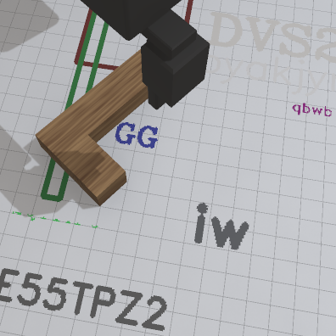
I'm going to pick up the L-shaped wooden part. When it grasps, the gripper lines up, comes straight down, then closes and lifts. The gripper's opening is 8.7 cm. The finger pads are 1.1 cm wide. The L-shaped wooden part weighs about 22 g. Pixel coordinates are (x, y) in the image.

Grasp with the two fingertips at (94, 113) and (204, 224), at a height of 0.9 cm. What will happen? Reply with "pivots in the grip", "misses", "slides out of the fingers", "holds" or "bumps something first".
bumps something first
